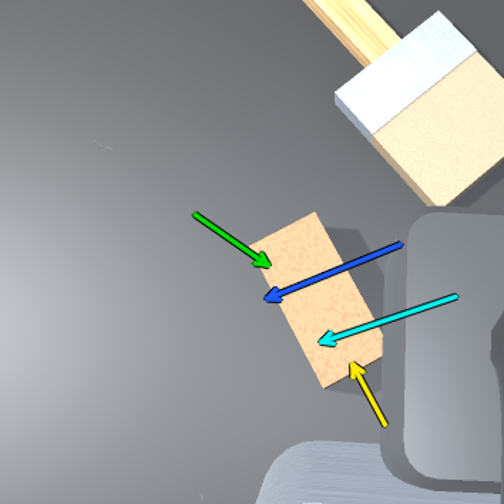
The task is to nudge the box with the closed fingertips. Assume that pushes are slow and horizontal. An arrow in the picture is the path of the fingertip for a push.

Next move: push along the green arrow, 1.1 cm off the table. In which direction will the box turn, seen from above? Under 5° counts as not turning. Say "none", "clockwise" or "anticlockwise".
none
